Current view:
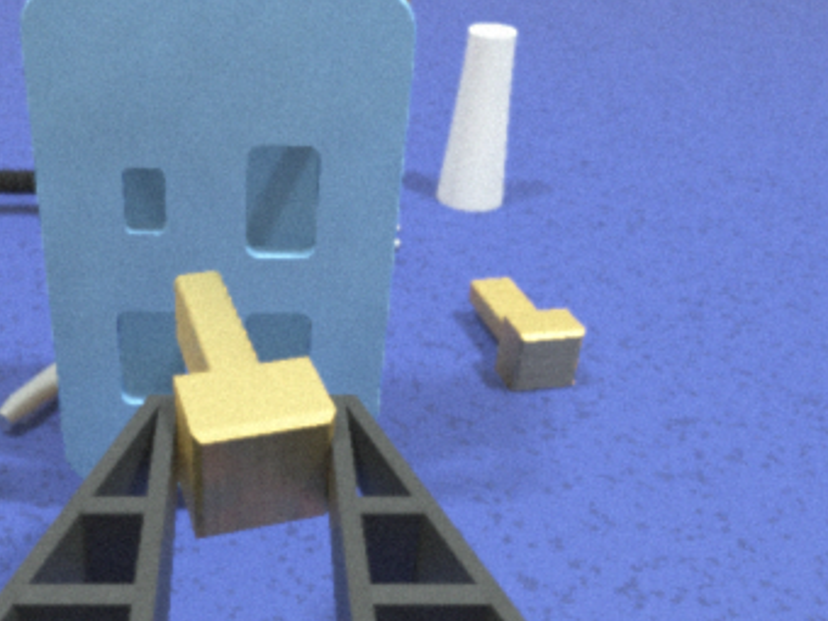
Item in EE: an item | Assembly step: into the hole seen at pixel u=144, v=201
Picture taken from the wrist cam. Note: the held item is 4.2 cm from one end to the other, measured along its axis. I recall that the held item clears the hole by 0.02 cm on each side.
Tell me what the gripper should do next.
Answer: Tilt the item's back end 15 degrees left, pivoting on its tip. Shift the item 11.7 mm left and 2.3 mm to the near side. Then push it straight in.
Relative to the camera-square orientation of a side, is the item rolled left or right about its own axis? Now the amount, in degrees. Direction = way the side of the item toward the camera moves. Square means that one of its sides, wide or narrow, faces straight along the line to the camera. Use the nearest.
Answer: right, 16 degrees
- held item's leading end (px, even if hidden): (197,304)
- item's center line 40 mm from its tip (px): (262,472)
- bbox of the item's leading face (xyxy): [178, 272, 214, 335]
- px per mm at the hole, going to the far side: 5.0
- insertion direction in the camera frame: [0.00, -0.51, 0.86]
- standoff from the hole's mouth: 30.6 mm
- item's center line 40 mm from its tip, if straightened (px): (181,464)
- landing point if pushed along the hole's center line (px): (205,223)
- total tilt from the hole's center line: 15 degrees
